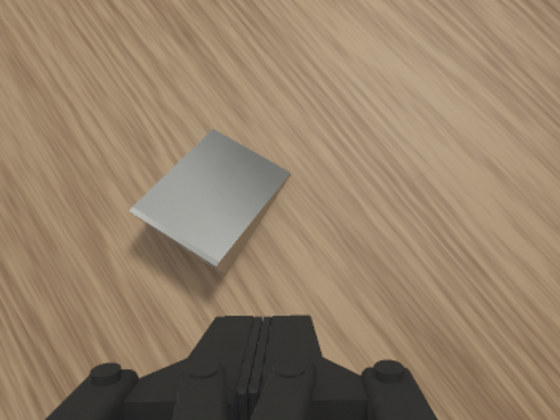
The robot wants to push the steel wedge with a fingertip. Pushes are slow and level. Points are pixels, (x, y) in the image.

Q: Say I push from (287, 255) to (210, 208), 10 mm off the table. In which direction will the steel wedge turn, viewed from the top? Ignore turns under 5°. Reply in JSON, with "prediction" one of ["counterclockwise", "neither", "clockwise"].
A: {"prediction": "neither"}
